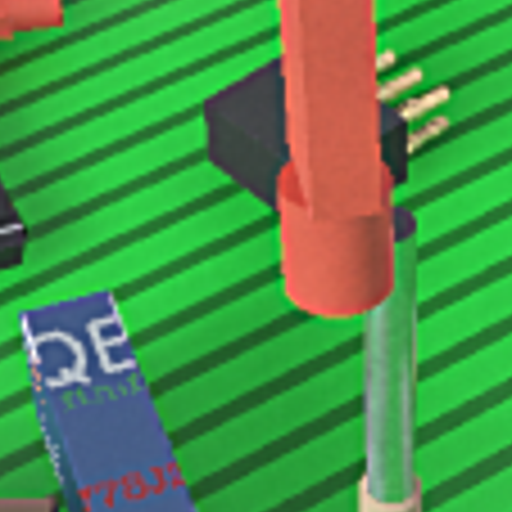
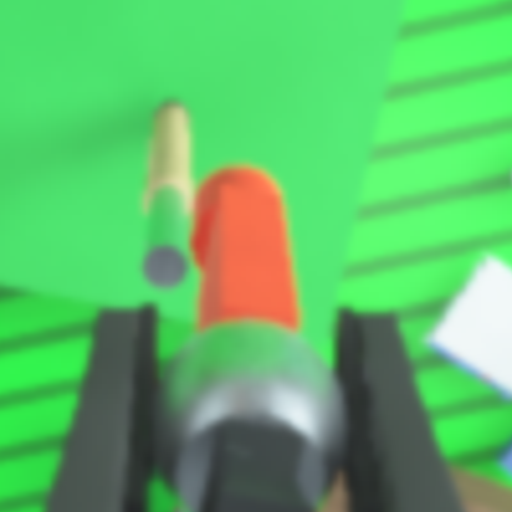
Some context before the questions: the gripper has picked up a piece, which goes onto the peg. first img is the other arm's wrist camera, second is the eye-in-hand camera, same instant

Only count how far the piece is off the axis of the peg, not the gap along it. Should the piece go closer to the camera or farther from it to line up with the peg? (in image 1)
Farther

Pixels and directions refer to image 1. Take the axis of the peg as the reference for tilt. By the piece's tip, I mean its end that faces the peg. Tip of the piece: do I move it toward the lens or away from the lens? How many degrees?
Away from the lens, 7°

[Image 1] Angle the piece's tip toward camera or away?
away

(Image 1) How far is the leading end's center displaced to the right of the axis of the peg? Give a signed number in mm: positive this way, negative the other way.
-4.6

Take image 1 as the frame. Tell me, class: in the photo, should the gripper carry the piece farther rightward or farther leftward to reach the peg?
It should carry it farther rightward.

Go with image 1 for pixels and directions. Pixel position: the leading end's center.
(340, 284)

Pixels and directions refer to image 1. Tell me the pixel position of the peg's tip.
(390, 224)

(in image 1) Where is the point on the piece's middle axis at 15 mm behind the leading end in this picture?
(332, 147)

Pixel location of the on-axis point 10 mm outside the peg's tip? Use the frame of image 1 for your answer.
(389, 144)

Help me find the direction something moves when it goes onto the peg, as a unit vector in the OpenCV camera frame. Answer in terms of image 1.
[0.06, 0.73, 0.68]

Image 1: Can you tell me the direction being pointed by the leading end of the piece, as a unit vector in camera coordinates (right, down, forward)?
[0.07, 0.81, 0.59]

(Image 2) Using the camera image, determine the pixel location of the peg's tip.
(165, 267)

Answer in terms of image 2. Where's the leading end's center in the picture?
(237, 208)

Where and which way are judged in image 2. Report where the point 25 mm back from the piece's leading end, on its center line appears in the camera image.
(241, 293)

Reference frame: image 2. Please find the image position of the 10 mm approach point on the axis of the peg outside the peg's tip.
(164, 289)

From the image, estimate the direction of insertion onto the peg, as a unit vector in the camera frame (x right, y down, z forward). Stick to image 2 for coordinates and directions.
[-0.01, -0.21, 0.98]

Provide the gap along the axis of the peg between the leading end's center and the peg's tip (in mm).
1.4

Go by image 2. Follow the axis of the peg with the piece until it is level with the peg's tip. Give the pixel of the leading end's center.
(236, 205)

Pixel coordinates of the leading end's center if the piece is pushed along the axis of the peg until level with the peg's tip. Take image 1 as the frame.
(340, 295)

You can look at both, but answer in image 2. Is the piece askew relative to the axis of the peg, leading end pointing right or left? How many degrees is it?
2° right

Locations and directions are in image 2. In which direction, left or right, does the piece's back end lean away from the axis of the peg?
Left

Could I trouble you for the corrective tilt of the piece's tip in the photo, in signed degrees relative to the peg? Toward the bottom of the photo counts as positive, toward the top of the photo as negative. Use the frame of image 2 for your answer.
+7°

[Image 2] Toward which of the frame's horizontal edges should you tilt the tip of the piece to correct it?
Toward the bottom edge
